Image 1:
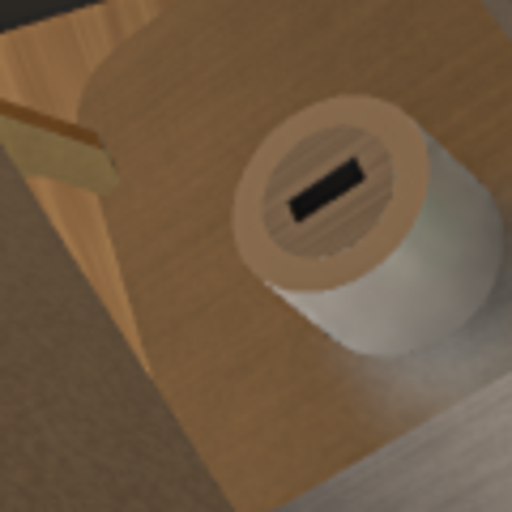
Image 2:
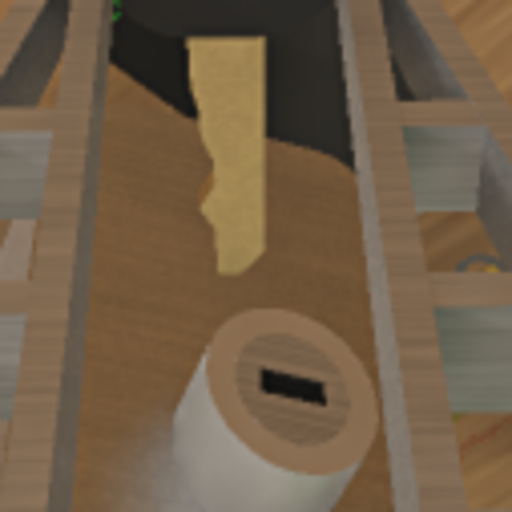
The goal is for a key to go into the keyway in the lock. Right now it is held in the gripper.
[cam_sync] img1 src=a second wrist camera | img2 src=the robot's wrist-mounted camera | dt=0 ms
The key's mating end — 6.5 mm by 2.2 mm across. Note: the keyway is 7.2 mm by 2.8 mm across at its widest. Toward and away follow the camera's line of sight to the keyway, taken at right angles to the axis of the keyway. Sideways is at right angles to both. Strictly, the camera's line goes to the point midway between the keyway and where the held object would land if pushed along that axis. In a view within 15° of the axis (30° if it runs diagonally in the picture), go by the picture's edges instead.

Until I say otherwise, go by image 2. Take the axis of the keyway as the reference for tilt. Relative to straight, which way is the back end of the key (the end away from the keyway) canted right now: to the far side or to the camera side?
Camera side

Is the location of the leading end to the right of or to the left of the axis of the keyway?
left

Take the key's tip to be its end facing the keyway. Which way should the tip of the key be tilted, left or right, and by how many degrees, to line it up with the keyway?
Left, 18.2 degrees

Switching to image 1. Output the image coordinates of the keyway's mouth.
[326, 190]

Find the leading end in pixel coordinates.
[111, 179]

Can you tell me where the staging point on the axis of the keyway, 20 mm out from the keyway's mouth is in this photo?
[179, 62]

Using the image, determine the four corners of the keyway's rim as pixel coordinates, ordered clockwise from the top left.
[286, 201], [354, 155], [367, 179], [297, 225]

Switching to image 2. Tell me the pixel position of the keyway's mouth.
[292, 387]

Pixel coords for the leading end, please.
[229, 265]

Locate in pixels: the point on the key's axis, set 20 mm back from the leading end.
[226, 107]

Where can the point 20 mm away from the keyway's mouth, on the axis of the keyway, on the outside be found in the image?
[366, 254]

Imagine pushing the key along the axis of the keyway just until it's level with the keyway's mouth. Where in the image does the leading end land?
[182, 359]

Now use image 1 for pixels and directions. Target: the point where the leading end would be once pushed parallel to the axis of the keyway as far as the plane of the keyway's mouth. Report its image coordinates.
[214, 262]
